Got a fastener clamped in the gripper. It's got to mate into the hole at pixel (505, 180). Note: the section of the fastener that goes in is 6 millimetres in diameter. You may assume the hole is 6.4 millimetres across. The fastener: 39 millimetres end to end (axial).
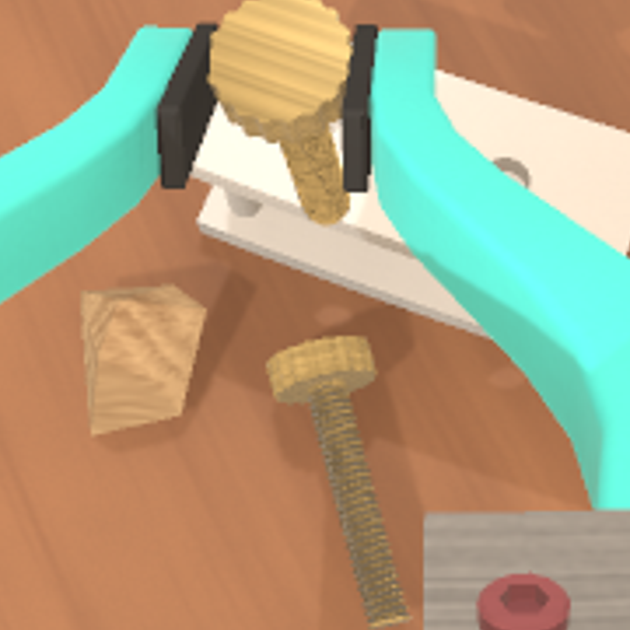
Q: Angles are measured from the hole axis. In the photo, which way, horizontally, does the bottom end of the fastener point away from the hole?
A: Right

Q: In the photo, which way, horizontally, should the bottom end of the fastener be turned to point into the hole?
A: Left

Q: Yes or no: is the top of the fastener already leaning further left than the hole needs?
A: yes

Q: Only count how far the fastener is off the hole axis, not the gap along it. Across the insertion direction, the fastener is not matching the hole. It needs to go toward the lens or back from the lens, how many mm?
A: Back from the lens, 7.1 mm.

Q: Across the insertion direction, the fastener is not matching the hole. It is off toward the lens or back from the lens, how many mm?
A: Toward the lens, 7.1 mm.

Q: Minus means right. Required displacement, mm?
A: -22.3 mm
